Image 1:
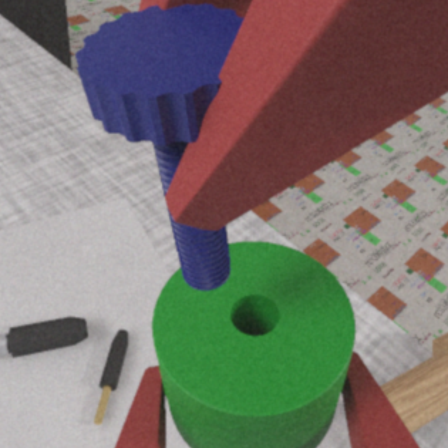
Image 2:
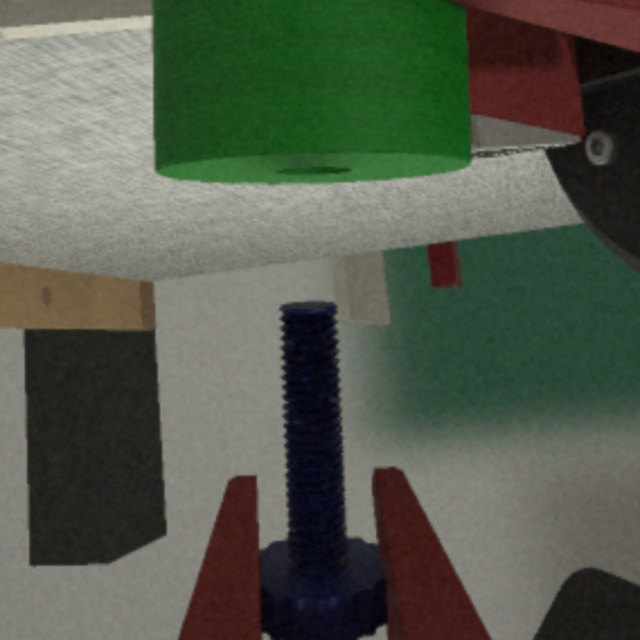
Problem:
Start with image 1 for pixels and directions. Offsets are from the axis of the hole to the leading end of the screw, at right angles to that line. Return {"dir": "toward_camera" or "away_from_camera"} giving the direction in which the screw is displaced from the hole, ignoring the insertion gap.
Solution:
{"dir": "toward_camera"}
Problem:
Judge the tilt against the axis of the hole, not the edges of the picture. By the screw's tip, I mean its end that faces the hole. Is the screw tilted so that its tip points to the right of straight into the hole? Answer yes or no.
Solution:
yes
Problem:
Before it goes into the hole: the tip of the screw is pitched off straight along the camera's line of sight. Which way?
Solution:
Away from the lens
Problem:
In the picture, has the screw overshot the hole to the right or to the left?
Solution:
It has overshot to the left.
